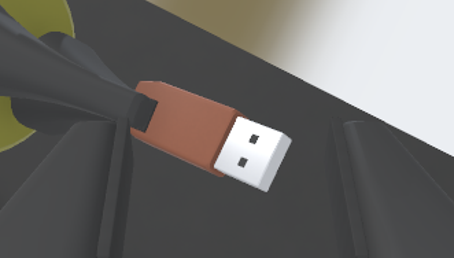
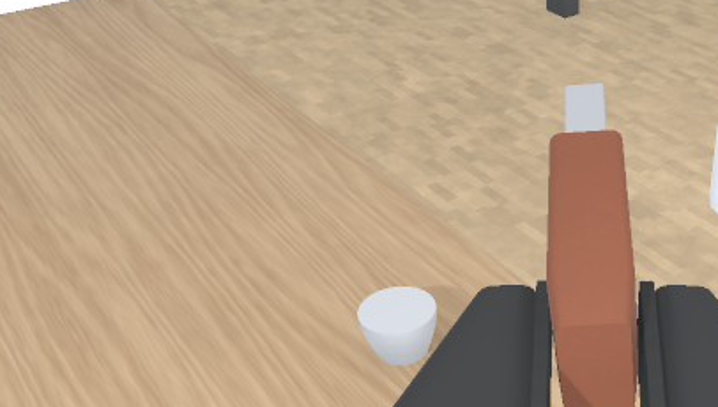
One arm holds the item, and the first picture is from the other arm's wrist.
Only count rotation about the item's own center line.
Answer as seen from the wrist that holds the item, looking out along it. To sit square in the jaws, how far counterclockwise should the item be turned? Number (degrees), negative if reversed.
-4
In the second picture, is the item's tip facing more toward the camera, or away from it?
away
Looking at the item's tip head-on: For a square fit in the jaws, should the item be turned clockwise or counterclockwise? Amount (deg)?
counterclockwise, 4°
